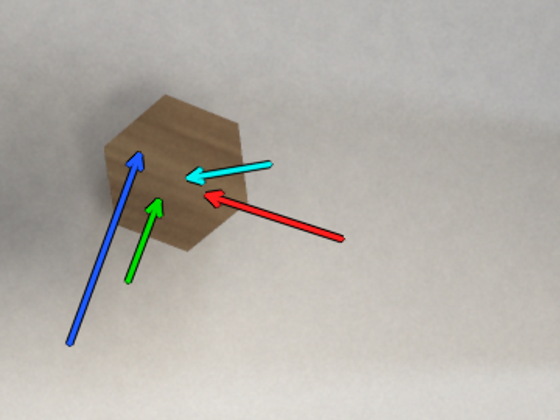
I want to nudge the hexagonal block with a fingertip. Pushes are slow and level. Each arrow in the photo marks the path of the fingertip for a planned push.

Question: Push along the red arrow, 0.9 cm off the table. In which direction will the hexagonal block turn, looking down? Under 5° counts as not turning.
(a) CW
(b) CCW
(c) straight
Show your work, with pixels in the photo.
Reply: The push goes from (341, 238) to (207, 195).
In the photo, it goes mostly left.
The center of mass is at (169, 179).
The push's line passes through the center of mass.
Pushing left, through the center of mass, slides it with almost no turn.
Answer: c
